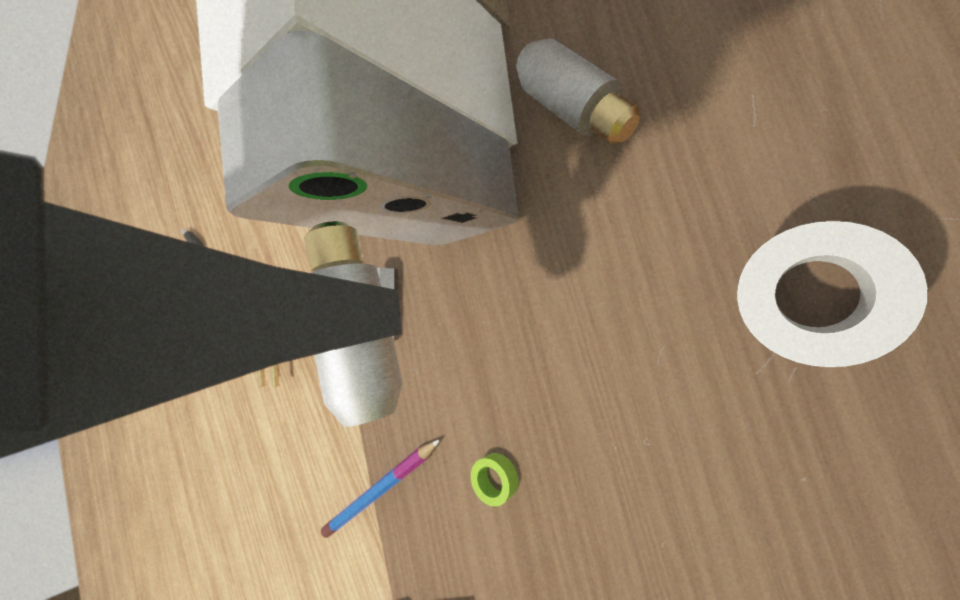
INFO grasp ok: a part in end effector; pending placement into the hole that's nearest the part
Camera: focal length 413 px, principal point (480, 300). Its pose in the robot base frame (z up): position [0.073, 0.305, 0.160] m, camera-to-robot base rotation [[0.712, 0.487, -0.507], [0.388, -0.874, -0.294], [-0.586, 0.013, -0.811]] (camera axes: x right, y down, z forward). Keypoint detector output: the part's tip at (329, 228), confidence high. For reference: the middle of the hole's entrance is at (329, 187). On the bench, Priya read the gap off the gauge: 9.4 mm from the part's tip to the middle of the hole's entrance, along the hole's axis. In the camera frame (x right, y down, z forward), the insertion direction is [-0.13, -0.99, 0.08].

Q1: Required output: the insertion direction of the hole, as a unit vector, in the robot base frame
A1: [-0.61, 0.79, 0.00]
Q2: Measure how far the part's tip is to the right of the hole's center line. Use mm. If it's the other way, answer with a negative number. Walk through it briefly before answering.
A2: Leading end at (329, 228), hole at (329, 187)
Gap along the axis ≈ 9.4 mm
Pushed straight in, it lands at (326, 195)
Its miss has a component of 3.6 px to the left
Scale that way ≈ 3.81 px/mm
Offset = 3.6 / 3.81 = 0.9 mm
=> -0.9
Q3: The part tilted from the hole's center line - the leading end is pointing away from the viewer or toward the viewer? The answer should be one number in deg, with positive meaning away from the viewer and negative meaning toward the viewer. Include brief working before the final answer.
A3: If it were straight, the part would be seen about 74° from end-on
It's seen about 70° from end-on
Its rear end leans 74 - 70 = 4° toward the viewer, so its leading end points away from the viewer
=> +4
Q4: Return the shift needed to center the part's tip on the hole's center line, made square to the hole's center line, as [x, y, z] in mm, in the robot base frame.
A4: [4.7, 3.6, 3.1]
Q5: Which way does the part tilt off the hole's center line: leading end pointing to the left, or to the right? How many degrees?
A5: left, 6°
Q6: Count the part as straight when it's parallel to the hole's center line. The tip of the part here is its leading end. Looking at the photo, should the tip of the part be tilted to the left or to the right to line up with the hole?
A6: To the right.
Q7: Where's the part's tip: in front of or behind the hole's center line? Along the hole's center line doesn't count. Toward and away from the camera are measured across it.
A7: behind
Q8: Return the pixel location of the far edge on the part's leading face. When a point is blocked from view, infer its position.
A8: (330, 234)
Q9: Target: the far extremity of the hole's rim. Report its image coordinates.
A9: (330, 196)
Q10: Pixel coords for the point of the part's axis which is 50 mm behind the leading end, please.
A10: (366, 402)
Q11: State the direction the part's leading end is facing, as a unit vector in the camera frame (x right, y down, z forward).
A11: [-0.24, -0.96, 0.12]
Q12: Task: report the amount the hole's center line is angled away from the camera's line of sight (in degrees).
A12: 69°
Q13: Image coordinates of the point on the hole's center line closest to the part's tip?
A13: (332, 221)
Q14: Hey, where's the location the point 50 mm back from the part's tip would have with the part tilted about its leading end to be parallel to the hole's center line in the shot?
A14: (347, 405)
